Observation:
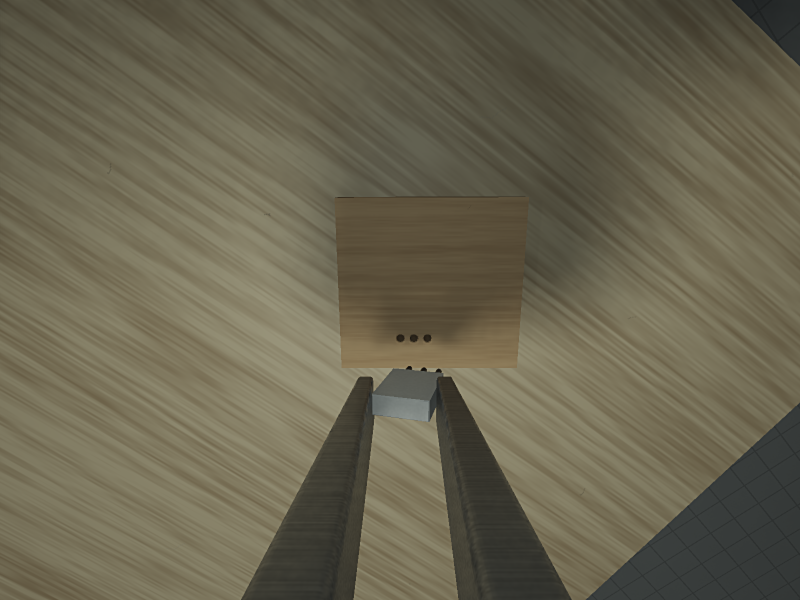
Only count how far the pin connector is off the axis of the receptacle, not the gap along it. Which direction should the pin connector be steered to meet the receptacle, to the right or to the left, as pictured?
It should be steered to the left.

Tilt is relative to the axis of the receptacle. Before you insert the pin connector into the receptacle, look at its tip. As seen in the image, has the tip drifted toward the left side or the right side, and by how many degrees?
The right side, 14 degrees

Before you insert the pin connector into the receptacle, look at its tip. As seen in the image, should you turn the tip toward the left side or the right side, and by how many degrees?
The left side, 14 degrees

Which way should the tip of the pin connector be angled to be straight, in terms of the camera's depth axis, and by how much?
Toward the camera, 5°

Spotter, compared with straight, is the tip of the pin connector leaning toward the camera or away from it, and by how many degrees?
Away from the camera, 5°

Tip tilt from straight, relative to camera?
5° away from the camera.

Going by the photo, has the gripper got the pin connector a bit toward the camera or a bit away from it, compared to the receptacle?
A bit away from the camera, 5 mm.

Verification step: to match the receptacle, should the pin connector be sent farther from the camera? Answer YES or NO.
NO

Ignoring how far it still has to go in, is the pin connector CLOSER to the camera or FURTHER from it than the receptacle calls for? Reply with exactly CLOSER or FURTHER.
FURTHER
